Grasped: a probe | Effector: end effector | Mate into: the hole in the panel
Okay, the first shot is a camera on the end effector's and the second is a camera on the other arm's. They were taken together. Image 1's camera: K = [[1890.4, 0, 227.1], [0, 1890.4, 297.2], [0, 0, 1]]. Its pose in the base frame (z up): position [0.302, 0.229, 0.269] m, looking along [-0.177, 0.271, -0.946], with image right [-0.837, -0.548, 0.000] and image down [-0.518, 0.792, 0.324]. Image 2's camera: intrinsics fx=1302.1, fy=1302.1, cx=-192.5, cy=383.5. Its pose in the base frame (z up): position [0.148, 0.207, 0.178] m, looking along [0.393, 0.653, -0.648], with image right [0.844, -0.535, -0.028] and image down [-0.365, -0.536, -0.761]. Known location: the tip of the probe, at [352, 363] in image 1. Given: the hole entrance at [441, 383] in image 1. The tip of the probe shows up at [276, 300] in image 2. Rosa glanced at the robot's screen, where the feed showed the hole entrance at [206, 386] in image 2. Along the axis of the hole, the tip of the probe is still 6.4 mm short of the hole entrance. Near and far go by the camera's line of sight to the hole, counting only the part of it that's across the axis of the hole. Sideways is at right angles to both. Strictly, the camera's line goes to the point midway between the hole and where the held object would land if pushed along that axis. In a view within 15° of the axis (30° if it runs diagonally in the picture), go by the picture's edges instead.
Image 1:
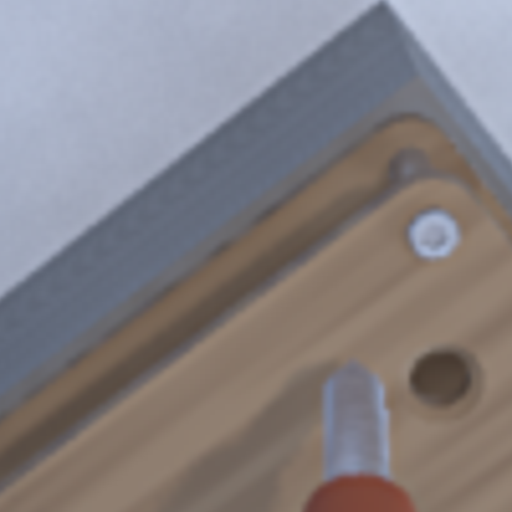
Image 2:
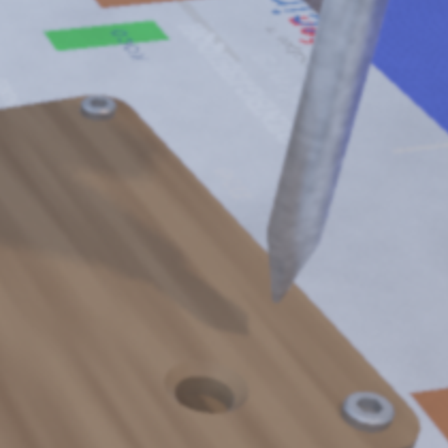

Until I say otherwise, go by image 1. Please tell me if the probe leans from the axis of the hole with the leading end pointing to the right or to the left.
right
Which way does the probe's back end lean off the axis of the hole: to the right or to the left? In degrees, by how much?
3° left
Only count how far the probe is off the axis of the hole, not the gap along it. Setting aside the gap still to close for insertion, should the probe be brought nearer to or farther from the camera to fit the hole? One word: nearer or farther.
farther
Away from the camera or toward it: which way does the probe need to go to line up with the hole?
away
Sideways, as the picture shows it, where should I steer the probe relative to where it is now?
Further right
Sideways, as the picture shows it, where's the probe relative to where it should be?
Too far left
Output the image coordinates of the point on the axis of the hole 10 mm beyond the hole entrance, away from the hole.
[451, 419]
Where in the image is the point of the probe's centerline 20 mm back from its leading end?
[356, 439]
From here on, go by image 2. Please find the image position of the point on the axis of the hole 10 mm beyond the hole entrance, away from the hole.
[222, 315]
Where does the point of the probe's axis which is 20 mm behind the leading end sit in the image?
[318, 140]
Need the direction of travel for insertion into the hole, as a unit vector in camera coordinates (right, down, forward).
[0.03, 0.76, 0.65]
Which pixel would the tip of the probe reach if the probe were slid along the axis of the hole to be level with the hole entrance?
[264, 345]
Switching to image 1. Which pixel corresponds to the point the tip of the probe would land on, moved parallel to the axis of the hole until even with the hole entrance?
[349, 341]
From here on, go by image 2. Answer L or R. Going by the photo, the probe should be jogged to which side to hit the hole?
L
